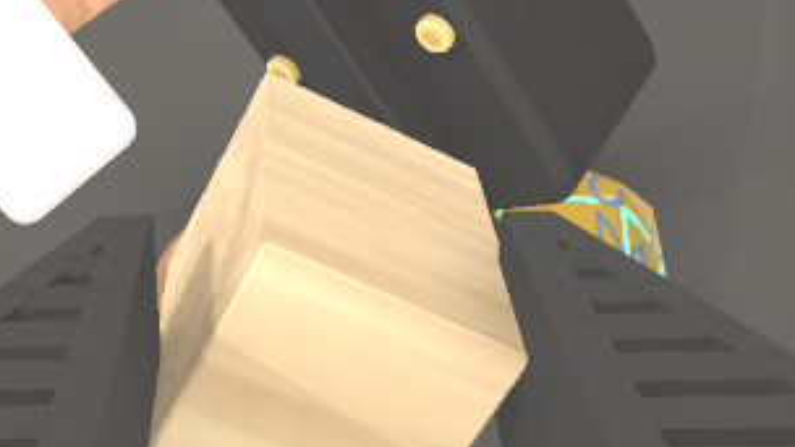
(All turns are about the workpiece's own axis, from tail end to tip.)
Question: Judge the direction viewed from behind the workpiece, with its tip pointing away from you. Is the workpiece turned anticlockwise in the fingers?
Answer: No
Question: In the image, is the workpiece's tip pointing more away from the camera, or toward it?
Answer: Away
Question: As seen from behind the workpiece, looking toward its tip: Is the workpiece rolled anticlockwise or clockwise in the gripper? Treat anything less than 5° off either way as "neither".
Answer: Clockwise
